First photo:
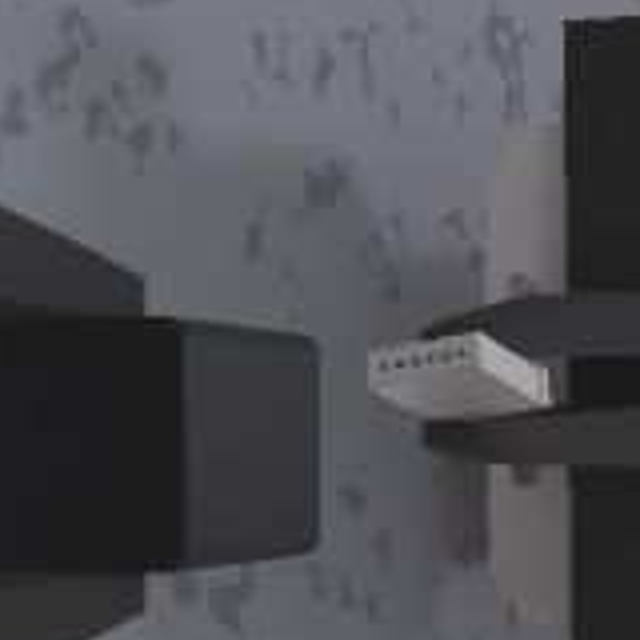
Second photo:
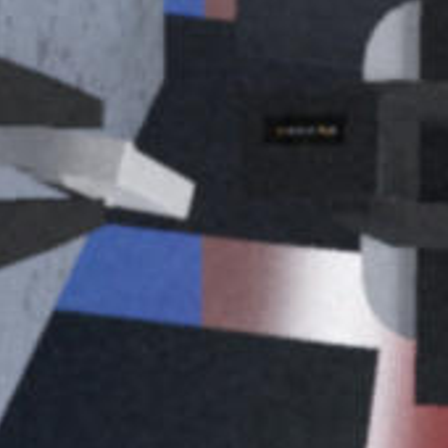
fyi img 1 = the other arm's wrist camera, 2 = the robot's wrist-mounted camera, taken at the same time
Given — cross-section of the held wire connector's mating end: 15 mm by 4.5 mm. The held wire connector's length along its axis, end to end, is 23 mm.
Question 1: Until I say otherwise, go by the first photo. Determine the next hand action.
Swing the held wire connector's back end 10° toward the top of the picture and 3° away from the viewer, pivoting on its tip. Twist it 9° anticlockwise, as seen from its back end. Shift the held wire connector 12.6 mm toward the bottom of the picture and 0.8 mm toward the viewer. Then guide it straight in.
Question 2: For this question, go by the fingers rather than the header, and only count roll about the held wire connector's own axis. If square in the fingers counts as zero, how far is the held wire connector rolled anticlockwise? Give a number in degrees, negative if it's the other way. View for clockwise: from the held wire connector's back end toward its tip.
-9
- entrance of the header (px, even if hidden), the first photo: [172, 472]
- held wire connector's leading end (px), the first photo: [422, 359]
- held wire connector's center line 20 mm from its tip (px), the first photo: [480, 393]
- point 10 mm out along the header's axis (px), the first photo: [222, 470]
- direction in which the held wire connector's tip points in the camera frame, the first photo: [-0.31, -0.16, -0.94]
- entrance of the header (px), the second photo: [303, 129]
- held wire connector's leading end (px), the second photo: [138, 192]
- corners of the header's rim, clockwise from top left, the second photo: [262, 115], [346, 114], [345, 144], [262, 144]
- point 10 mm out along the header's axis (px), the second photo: [284, 125]
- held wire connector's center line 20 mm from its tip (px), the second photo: [68, 157]
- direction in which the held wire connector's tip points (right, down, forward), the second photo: [0.21, 0.17, 0.96]
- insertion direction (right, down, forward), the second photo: [0.26, -0.01, 0.97]
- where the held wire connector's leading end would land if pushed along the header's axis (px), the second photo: [301, 200]
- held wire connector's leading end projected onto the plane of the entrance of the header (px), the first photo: [169, 330]
